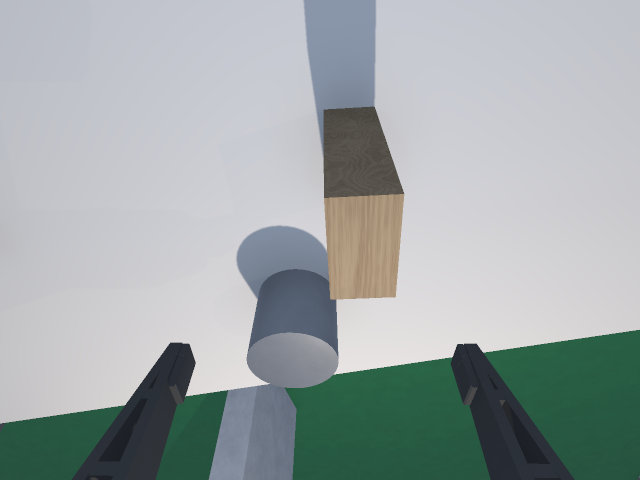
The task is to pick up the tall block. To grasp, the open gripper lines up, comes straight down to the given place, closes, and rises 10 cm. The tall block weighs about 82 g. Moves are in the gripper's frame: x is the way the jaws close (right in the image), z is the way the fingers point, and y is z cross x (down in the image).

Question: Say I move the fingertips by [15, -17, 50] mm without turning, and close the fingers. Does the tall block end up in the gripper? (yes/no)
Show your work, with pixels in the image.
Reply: Open fingertips: [255, 223] and [466, 223]
Their height above the table: 82 mm
Way in: clear.
The fingers overlap it by 13 mm from their tips.
Width at the pads: 28 mm
Once gripped, the pads press on it head-on.
Weight: about 82 g
Center of mass: [355, 191], 5 mm horizontally from the middle of where it's gripped
The pads can hold that.
Answer: yes

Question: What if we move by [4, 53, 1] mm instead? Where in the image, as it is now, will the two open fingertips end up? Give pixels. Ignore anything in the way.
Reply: [229, 427] and [435, 428]

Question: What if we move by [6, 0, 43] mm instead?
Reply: [234, 266] and [438, 267]
